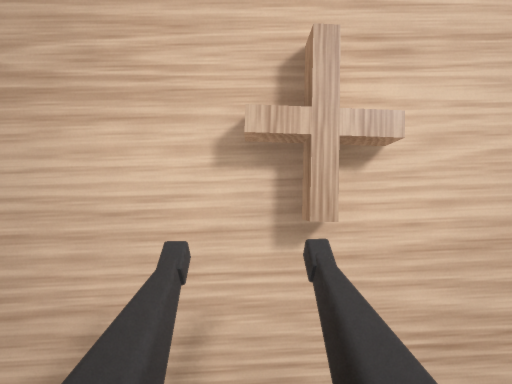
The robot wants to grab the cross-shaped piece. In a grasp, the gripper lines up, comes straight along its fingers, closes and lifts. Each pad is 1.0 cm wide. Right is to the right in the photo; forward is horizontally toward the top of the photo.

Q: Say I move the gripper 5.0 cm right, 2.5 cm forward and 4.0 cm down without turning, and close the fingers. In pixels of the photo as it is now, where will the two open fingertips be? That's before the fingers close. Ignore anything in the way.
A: (283, 199) and (368, 198)

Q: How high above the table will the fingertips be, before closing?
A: 2.7 cm

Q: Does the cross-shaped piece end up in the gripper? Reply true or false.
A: true
